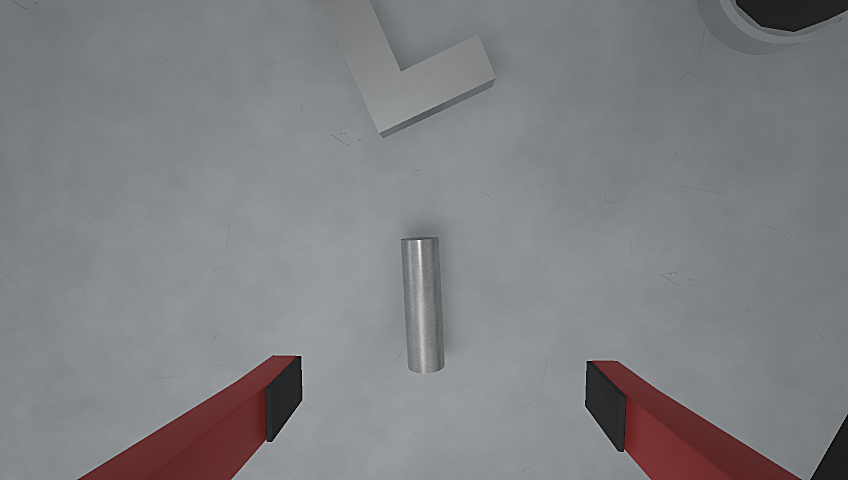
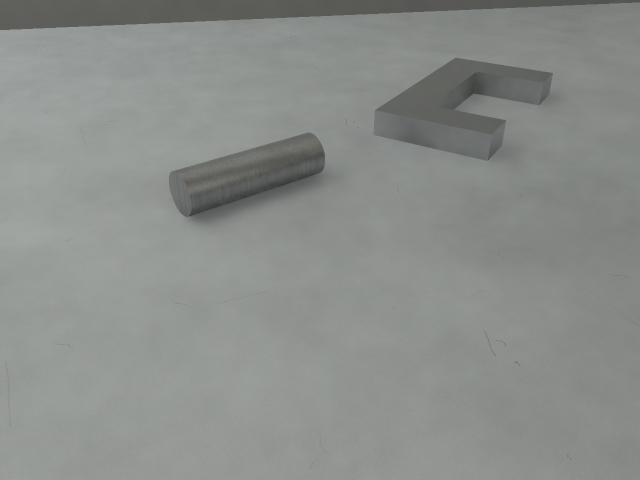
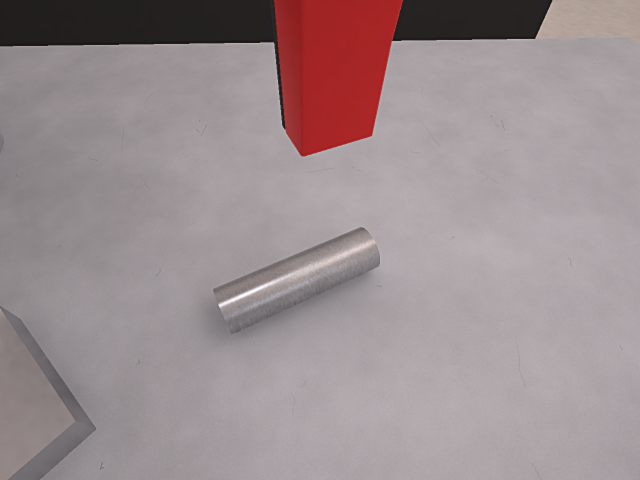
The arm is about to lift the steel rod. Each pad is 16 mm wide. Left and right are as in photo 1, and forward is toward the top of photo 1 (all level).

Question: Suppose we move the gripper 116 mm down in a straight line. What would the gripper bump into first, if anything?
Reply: Nothing
